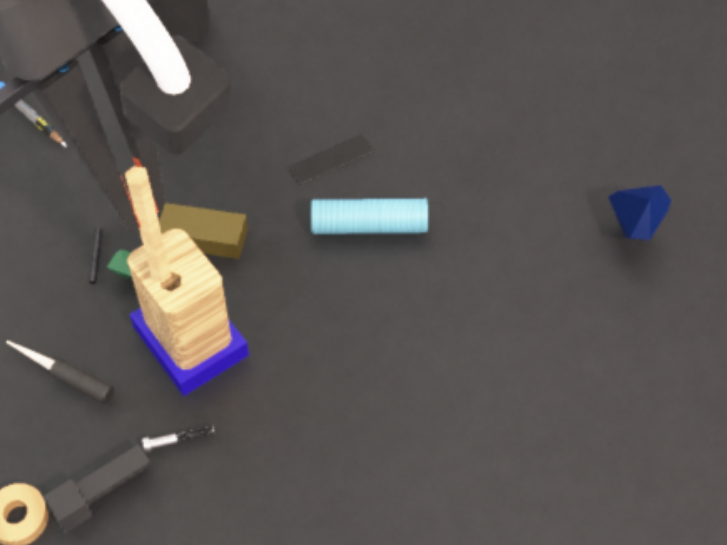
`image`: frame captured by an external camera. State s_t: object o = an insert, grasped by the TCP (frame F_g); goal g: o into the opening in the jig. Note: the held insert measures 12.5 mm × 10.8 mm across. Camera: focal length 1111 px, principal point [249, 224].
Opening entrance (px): [170, 281]
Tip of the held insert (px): [160, 273]
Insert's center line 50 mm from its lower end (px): [148, 223]
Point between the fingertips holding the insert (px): [146, 217]
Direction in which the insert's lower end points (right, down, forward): [0.07, 0.59, 0.80]
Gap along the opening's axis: 9.6 mm
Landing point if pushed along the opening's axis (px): [163, 282]
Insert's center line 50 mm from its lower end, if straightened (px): [148, 223]
